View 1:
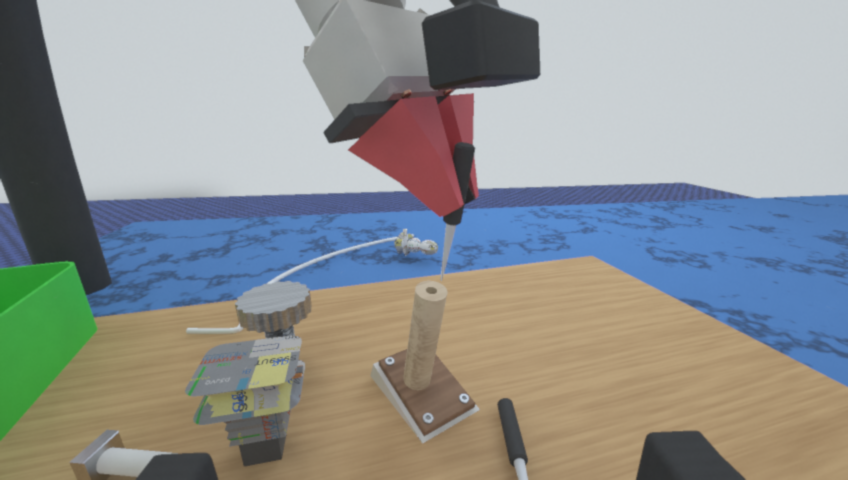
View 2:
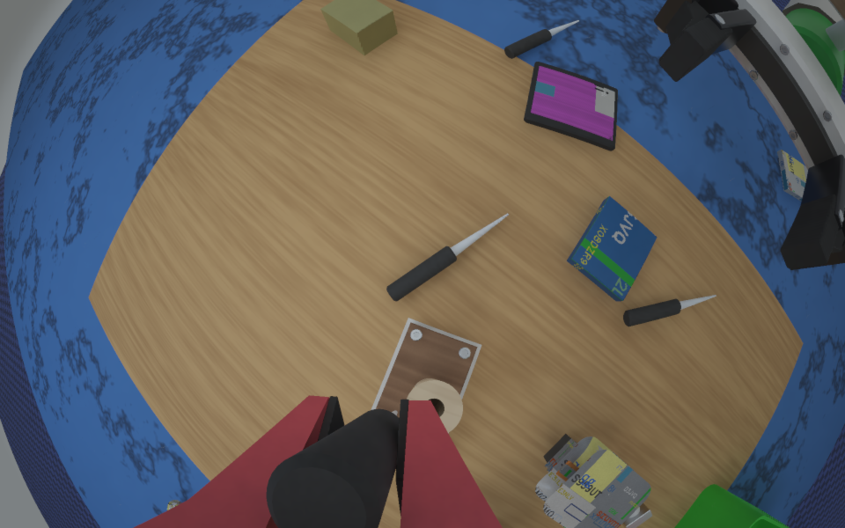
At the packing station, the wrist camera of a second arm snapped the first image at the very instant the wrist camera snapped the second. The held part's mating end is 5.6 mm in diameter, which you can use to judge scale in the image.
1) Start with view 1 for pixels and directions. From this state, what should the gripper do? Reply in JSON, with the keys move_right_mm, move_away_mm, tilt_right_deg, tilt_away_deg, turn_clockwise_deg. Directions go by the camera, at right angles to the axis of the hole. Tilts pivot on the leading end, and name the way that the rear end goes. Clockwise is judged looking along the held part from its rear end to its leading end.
{"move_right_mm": -4.5, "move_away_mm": -10.9, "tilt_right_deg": 0, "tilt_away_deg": 0, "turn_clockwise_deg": 0}
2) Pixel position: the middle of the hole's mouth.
x=431, y=290
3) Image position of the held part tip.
x=441, y=280
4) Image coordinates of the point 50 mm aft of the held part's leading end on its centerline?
x=455, y=201
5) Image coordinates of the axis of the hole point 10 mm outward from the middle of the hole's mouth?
x=433, y=275
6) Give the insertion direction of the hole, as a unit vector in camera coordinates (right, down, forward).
[-0.13, 0.86, 0.50]
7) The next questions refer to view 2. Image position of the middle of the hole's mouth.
x=433, y=408
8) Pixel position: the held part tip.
x=395, y=412
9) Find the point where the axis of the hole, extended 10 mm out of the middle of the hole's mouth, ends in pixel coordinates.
x=435, y=412
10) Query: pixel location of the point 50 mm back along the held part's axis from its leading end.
x=371, y=444
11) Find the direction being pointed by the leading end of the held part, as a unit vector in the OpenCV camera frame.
[0.00, 0.33, 0.94]
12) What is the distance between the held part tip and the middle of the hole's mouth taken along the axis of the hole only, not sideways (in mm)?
0.1 mm
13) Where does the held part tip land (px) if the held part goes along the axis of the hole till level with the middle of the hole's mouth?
x=395, y=412
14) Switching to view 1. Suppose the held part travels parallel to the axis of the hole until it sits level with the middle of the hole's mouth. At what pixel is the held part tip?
x=441, y=280
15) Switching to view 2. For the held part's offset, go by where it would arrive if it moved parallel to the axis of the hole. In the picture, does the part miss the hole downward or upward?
It misses downward in the picture.
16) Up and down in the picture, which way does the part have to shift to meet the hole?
Up
